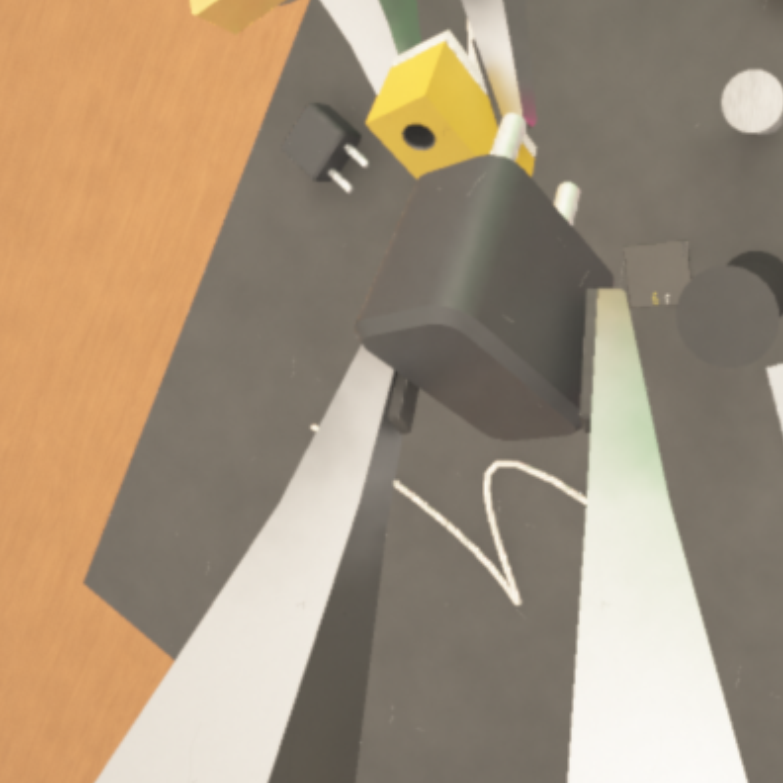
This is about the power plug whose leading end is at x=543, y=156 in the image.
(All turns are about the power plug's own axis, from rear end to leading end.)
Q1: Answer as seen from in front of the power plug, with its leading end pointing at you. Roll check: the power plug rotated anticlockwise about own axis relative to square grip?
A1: No
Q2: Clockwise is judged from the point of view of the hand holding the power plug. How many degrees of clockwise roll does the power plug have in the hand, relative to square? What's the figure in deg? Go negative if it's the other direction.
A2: -26
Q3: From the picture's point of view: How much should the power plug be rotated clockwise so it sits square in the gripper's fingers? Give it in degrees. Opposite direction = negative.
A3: 26
